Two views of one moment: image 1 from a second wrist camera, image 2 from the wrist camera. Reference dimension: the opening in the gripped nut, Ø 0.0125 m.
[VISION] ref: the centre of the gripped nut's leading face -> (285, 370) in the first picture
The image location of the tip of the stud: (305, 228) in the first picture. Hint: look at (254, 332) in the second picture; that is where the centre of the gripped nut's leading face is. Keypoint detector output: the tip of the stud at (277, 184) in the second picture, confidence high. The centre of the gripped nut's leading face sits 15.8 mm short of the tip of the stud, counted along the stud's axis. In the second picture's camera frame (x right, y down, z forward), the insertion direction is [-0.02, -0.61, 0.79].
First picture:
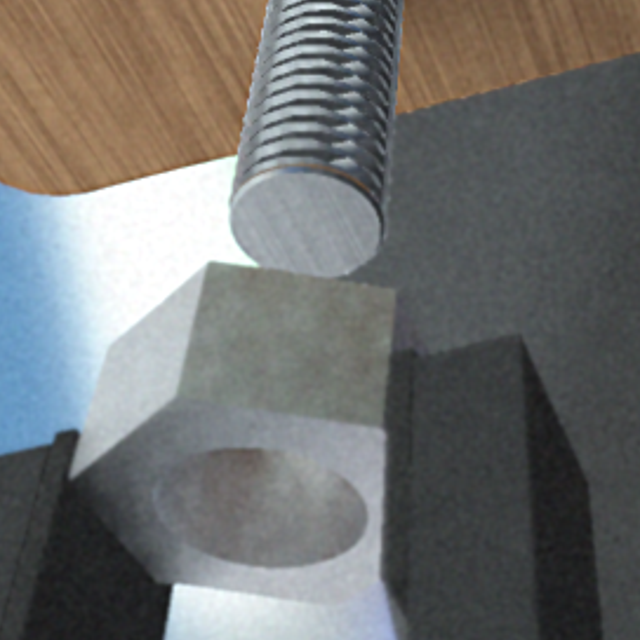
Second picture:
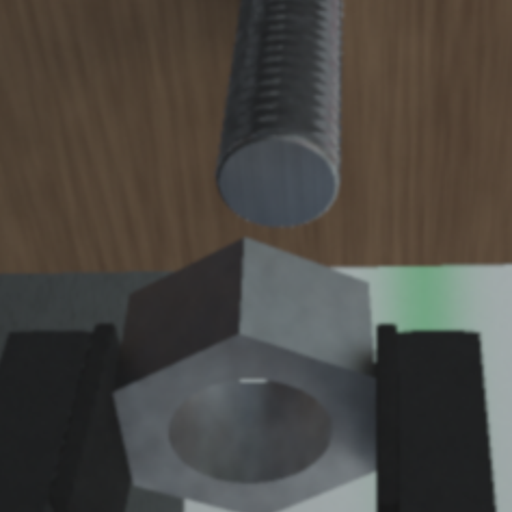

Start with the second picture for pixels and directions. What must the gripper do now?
Tilt the gripped nut's back end 2 deg left, pivoting on its leading end. Move the gripped nut 0.9 mm right and 2.6 mm closer to the camera. Then slide it straight on.
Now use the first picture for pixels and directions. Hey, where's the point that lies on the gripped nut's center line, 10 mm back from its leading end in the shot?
(261, 507)
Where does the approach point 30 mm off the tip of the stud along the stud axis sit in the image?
(255, 596)
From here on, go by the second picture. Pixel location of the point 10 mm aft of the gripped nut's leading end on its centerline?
(251, 431)
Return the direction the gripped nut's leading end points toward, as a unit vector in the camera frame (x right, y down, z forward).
[-0.07, -0.59, 0.80]
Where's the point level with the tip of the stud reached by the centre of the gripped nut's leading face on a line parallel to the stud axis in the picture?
(266, 204)
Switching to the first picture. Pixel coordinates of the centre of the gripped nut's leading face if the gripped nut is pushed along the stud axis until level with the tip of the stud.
(308, 200)
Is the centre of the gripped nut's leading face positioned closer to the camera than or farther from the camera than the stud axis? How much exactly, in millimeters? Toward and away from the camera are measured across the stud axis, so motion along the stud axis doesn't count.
2.8 mm closer
